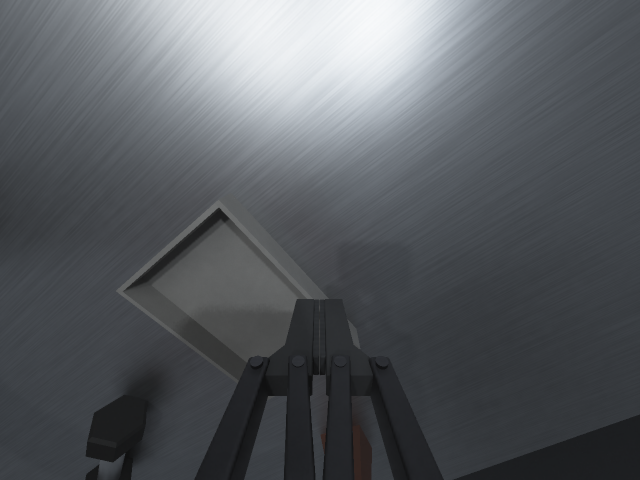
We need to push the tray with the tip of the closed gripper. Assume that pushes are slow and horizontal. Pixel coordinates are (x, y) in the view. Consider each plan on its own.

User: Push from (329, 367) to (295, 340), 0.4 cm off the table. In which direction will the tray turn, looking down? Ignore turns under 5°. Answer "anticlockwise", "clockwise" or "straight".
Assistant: straight

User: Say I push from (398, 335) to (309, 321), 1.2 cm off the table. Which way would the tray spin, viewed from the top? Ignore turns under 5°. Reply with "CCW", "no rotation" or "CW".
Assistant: CW

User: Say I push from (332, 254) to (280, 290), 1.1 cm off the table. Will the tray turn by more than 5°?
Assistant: No.
